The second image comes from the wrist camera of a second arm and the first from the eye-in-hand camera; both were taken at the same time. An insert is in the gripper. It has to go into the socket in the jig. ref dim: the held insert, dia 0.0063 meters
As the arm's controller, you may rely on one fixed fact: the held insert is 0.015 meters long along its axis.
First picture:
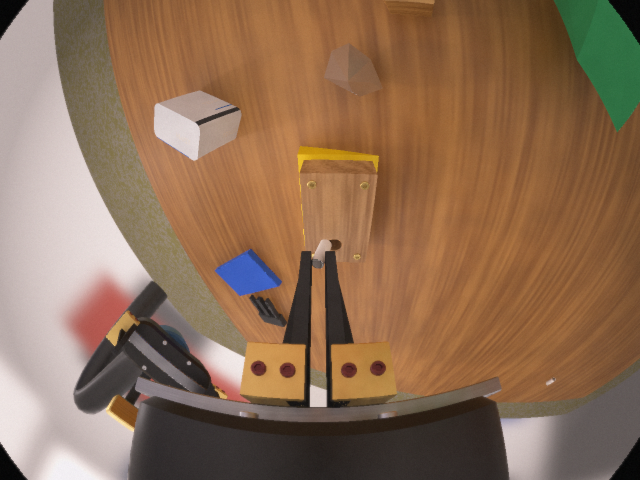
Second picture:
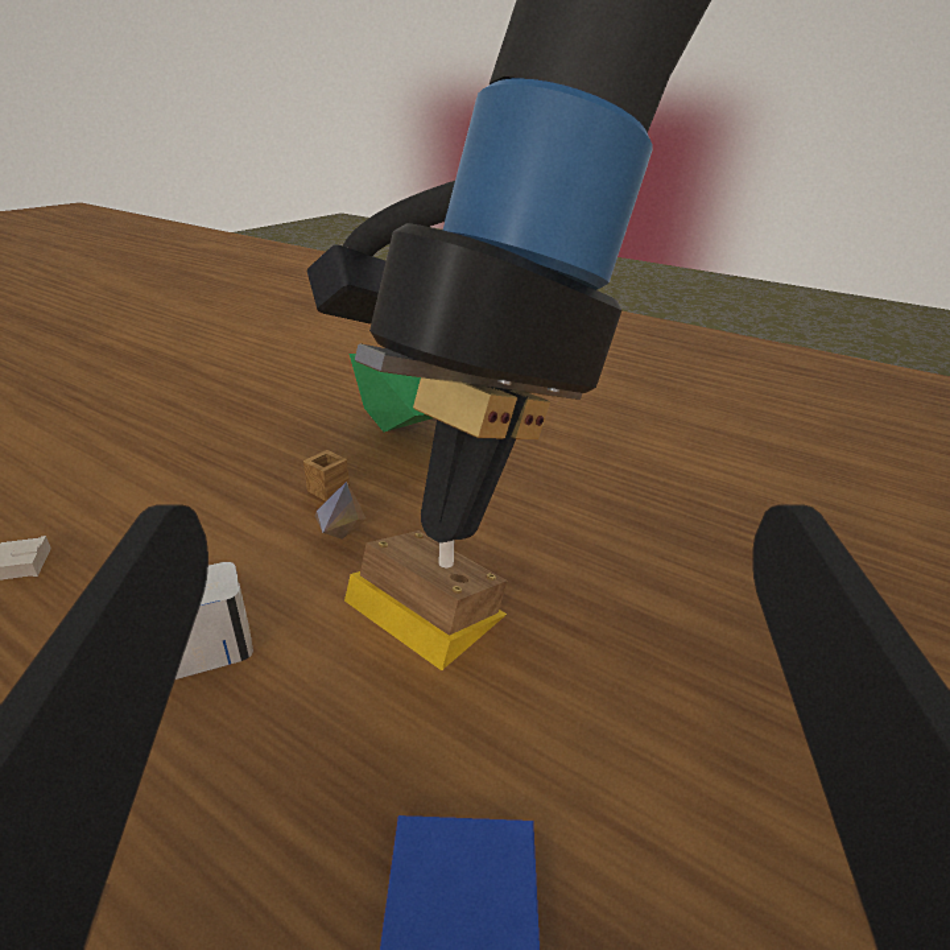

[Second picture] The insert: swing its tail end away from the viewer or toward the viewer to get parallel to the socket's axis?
Away
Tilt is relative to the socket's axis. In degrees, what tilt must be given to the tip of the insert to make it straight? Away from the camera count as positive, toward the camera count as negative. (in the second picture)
-10°
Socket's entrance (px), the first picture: [334, 245]
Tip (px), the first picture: [325, 244]
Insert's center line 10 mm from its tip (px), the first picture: [320, 256]
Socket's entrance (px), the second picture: [459, 577]
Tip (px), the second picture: [446, 563]
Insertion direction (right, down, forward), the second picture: [-0.23, 0.93, 0.29]
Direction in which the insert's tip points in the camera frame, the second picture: [-0.05, 0.90, 0.44]
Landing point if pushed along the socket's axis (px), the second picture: [443, 573]
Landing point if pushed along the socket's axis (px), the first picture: [326, 237]
